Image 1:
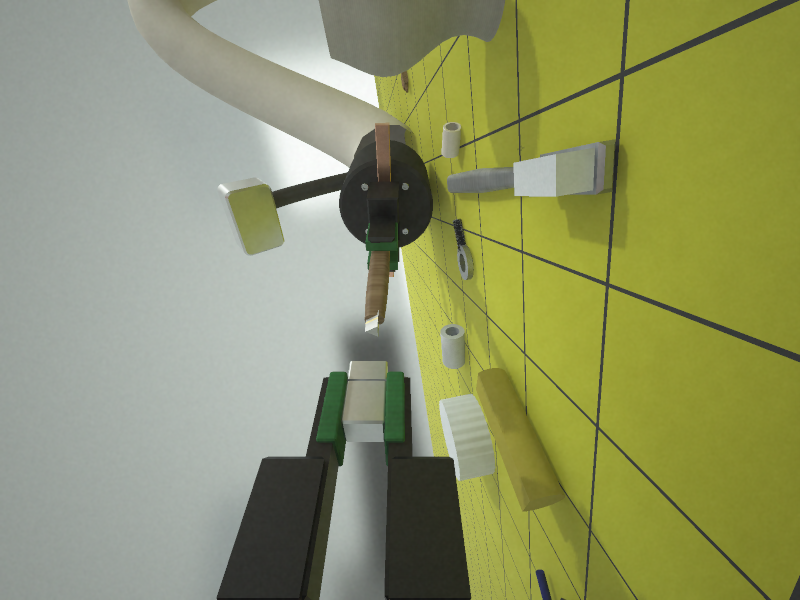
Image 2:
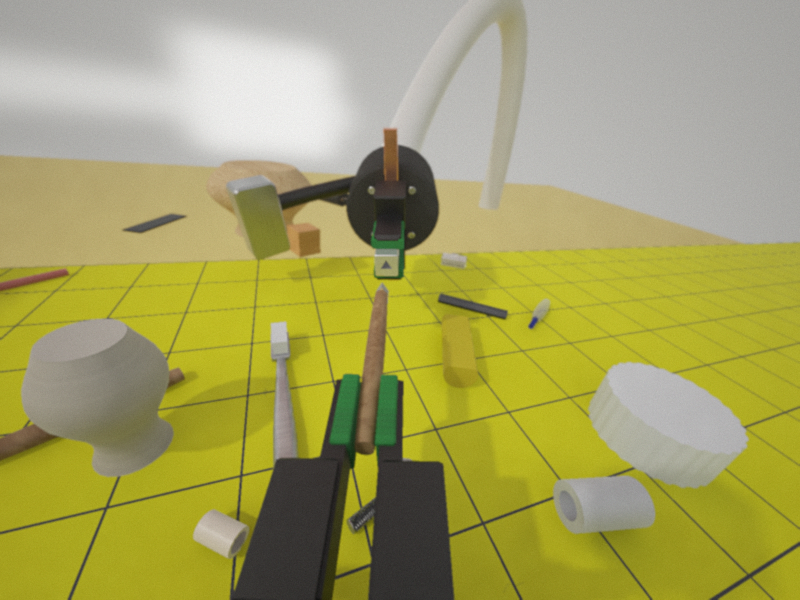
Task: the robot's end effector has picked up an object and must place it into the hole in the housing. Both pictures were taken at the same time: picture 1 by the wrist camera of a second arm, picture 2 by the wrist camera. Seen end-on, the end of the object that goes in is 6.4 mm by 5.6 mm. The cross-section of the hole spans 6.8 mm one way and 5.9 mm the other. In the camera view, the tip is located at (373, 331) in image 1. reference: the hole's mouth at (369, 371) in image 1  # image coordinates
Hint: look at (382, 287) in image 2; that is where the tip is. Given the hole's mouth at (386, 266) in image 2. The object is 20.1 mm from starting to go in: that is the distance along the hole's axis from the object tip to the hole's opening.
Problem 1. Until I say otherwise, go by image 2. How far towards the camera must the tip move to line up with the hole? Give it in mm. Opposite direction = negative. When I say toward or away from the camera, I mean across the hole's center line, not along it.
0.3

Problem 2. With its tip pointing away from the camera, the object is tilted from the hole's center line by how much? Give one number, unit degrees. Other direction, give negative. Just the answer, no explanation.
0

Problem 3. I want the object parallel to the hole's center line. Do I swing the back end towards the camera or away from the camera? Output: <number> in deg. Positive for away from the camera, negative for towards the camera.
0

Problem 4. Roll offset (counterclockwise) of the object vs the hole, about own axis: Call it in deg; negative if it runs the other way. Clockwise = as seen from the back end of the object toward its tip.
-1
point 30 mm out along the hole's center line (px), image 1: (374, 317)
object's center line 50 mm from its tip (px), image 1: (379, 266)
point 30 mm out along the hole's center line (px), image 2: (382, 299)
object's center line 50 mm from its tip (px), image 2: (373, 365)
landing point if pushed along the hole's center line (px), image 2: (384, 266)
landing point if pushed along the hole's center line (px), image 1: (370, 369)
